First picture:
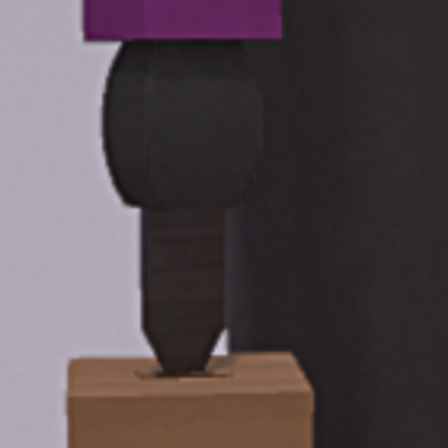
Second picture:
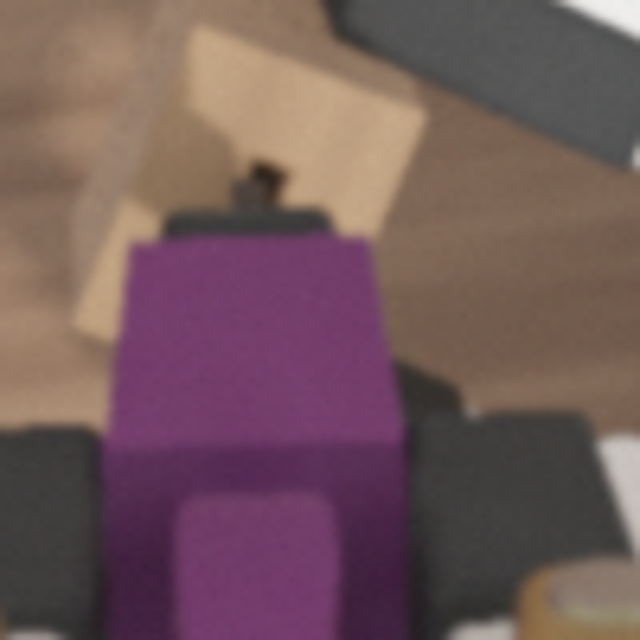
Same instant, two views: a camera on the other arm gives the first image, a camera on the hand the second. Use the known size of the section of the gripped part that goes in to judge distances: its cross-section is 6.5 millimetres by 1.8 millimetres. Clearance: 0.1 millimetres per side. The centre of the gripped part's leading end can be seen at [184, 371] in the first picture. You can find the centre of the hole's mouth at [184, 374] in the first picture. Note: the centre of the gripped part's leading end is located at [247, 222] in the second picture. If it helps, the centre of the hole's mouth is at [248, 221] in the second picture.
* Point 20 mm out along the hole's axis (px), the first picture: [181, 114]
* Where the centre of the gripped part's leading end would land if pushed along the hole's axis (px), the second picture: [247, 221]

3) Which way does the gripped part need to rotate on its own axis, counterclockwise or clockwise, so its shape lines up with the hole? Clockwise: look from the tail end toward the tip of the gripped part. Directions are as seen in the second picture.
Clockwise
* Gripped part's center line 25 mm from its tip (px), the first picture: [179, 45]

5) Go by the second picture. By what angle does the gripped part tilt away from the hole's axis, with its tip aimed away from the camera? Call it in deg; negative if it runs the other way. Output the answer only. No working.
2

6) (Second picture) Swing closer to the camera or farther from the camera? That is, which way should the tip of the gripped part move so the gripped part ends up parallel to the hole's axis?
Closer
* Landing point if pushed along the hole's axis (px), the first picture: [184, 373]
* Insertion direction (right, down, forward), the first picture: [0.01, 0.98, 0.18]
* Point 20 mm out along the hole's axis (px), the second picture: [270, 327]
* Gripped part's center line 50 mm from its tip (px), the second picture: [255, 526]

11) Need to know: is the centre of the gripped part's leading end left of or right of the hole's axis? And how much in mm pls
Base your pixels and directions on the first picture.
0.0 mm
